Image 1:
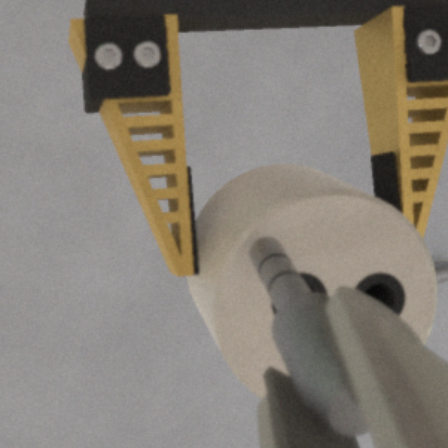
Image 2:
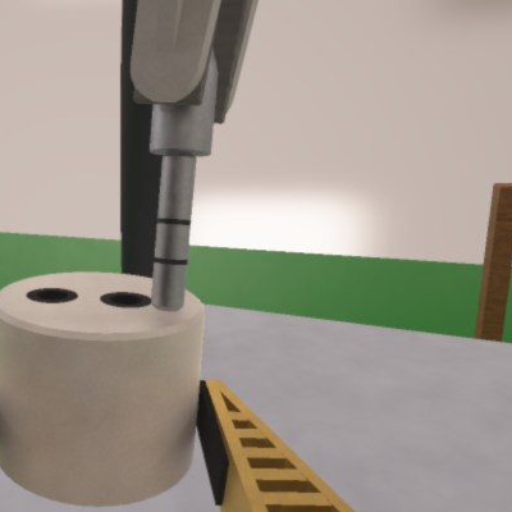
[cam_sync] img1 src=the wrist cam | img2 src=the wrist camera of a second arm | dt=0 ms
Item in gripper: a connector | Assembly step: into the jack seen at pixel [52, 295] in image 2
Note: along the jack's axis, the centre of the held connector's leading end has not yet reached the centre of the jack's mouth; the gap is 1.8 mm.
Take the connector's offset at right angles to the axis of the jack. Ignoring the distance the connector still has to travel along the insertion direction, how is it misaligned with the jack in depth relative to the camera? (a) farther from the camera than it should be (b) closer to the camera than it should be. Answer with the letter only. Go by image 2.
b
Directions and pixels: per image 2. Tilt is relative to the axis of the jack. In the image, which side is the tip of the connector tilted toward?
Left
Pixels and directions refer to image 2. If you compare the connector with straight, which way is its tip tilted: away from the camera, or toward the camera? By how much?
Toward the camera, 8 degrees
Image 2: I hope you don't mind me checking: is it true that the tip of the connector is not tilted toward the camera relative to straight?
No
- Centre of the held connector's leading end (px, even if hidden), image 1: (264, 250)
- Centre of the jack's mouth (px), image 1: (378, 300)
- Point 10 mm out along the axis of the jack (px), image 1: (400, 317)
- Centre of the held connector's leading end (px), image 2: (166, 309)
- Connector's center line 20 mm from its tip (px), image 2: (175, 205)
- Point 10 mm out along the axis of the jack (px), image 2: (52, 250)
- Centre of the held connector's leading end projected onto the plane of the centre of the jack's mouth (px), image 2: (166, 318)
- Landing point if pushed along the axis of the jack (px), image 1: (262, 247)
